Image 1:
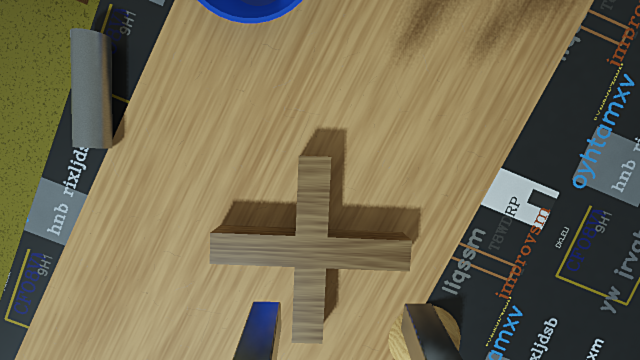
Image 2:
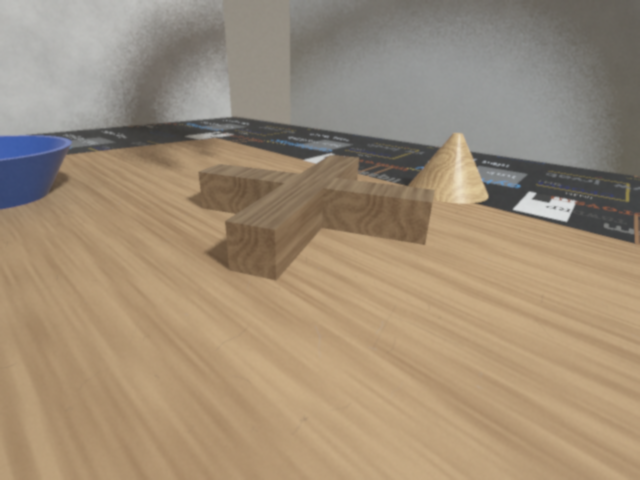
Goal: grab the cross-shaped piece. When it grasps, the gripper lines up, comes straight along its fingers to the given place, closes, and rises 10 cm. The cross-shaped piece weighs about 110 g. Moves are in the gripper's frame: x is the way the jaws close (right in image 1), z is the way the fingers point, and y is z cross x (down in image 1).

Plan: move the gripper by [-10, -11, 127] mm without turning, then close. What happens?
The fingers miss it, and close on air.
